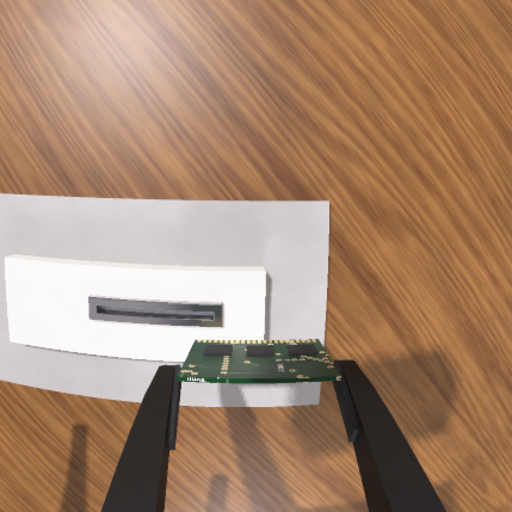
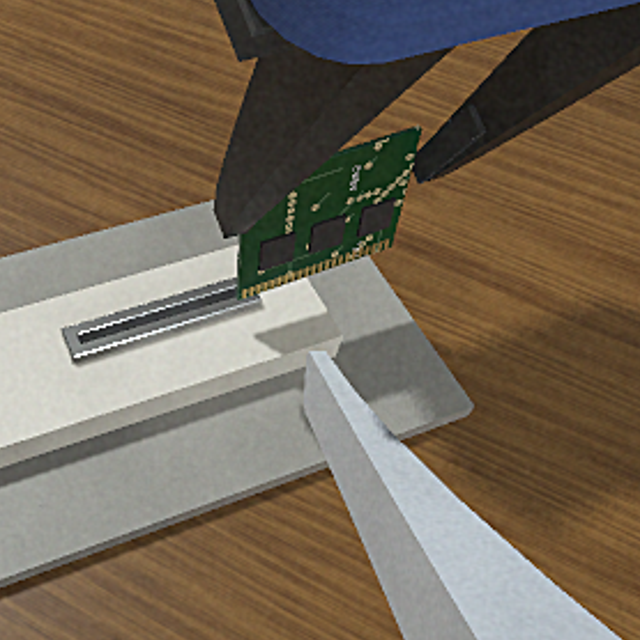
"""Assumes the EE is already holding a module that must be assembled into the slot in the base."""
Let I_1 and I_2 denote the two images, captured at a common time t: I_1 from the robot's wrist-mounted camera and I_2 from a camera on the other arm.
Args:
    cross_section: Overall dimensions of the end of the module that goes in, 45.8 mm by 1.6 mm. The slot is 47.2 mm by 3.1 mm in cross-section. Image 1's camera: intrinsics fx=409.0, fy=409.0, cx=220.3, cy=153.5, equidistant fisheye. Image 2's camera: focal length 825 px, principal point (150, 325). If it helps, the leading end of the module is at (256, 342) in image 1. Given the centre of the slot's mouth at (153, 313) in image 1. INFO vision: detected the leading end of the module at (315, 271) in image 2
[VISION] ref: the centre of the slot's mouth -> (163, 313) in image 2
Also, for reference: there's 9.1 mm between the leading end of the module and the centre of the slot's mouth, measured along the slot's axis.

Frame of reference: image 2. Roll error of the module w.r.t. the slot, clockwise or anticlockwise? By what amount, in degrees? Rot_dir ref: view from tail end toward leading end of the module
1° anticlockwise

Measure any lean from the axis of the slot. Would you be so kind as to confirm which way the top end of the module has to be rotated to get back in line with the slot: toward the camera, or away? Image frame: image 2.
Toward

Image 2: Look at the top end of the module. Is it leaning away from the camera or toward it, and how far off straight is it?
Away from the camera, 2 degrees

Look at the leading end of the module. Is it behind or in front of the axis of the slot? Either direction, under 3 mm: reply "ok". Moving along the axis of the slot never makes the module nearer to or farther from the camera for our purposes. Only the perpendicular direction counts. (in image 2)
Behind

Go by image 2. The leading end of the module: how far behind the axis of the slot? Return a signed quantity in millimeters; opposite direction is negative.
+15.8
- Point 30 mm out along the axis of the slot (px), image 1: (137, 339)
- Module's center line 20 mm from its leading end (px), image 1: (258, 359)
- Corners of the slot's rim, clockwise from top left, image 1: (95, 305), (213, 312), (213, 319), (96, 312)
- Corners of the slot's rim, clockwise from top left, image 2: (77, 334), (240, 285), (245, 293), (81, 343)
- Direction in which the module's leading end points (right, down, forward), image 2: [0.05, 0.62, 0.78]
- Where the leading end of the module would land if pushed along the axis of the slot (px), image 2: (308, 292)
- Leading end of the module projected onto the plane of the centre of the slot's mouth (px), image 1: (255, 334)
